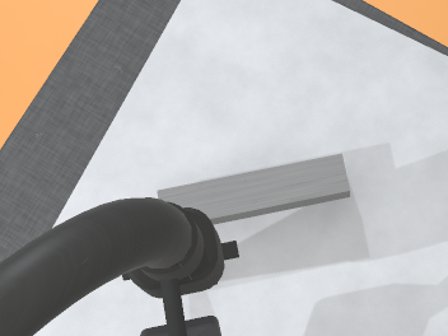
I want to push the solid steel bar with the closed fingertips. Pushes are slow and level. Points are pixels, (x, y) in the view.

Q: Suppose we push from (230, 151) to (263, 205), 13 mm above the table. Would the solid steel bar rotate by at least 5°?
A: No

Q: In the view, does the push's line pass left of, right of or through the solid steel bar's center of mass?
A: Through it
